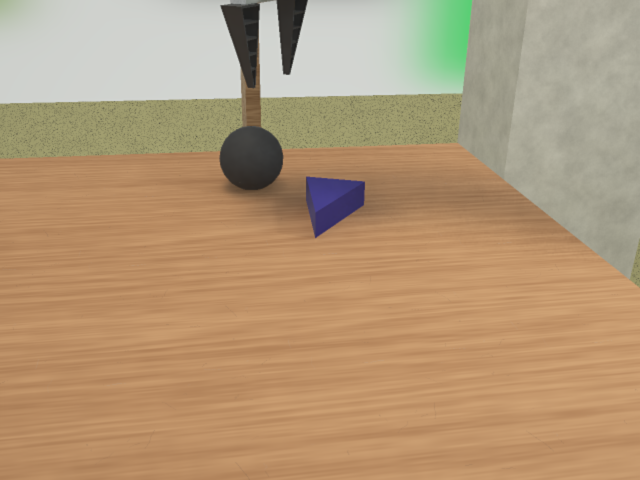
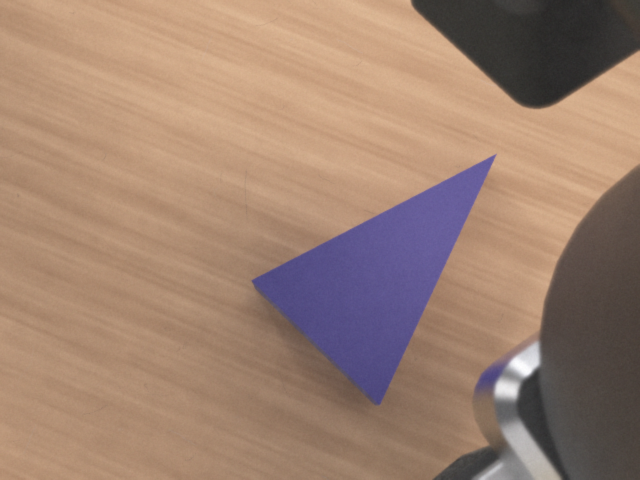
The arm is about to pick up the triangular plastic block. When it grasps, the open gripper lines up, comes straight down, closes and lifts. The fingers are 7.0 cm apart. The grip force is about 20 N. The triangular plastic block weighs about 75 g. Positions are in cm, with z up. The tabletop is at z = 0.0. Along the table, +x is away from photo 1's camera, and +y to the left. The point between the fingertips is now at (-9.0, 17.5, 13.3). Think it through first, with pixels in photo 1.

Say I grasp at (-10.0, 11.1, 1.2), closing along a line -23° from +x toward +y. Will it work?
Open fingertips: (320, 213) and (346, 191)
Their height above the table: 1.2 cm
Way in: a finger hits the triangular plastic block at (316, 200).
Answer: No.
